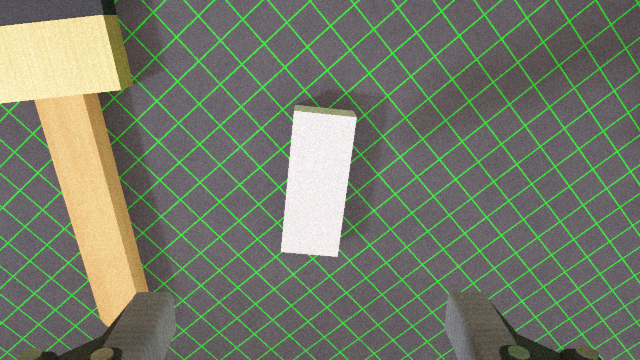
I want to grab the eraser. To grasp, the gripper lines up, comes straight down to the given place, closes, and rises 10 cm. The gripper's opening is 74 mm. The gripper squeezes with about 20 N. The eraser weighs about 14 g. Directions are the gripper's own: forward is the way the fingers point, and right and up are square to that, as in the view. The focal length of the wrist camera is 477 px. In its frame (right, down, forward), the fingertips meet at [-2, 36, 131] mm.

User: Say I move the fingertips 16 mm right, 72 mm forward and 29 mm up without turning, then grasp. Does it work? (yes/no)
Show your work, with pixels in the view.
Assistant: Open fingertips: [256, 140] and [441, 141]
Their height above the table: 6 mm
Way in: clear.
The fingers overlap it by 7 mm from their tips.
Width at the pads: 26 mm
Once gripped, the pads press on it about 10° from head-on.
Weight: about 14 g
Center of mass: [316, 182], 17 mm horizontally from the middle of where it's gripped
The pads can hold that.
Answer: yes
